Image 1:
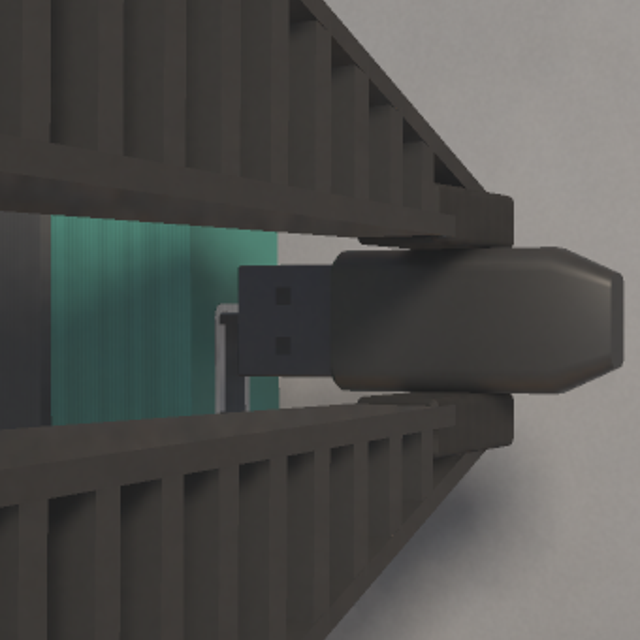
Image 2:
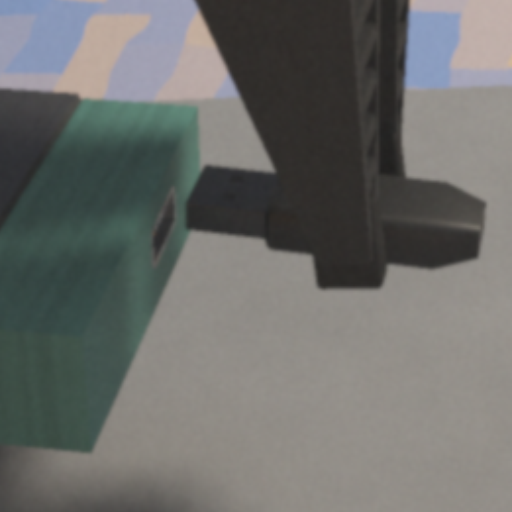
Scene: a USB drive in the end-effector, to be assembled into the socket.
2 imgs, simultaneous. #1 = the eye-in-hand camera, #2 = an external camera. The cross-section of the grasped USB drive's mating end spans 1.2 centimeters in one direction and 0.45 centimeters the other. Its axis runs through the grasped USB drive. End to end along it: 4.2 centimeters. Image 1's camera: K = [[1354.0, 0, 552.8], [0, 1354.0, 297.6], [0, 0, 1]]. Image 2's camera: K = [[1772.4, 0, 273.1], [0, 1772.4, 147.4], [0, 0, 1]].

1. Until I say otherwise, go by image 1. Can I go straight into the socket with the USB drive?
Not yet. Move the USB drive 0.005 m toward the bottom of the picture and 0.002 m to the far side. Then push it straight in.
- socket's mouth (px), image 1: [232, 367]
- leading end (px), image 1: [247, 320]
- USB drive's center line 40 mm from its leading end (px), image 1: [598, 320]
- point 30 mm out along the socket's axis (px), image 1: [479, 364]
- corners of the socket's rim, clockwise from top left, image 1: [219, 311], [243, 312], [244, 422], [220, 425]
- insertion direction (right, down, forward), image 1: [-0.94, 0.03, 0.33]
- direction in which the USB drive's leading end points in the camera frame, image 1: [-0.95, 0.01, 0.30]
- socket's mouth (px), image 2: [163, 226]
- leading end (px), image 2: [194, 196]
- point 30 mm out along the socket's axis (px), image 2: [369, 243]
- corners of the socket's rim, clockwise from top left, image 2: [173, 190], [174, 220], [154, 263], [152, 233]
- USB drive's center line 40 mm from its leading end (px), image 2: [468, 228]
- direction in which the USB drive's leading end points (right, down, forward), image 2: [-0.98, -0.11, 0.17]
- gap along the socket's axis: 0.004 m
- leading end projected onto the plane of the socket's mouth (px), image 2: [171, 194]
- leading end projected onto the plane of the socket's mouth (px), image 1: [219, 321]
